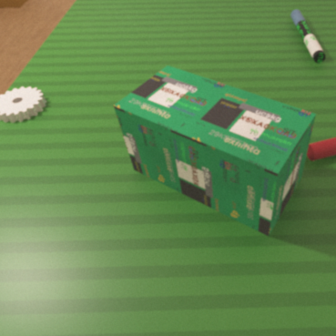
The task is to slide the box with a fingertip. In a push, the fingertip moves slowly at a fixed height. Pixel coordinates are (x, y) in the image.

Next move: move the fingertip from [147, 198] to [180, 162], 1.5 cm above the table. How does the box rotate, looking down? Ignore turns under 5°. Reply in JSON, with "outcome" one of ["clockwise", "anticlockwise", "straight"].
{"outcome": "clockwise"}
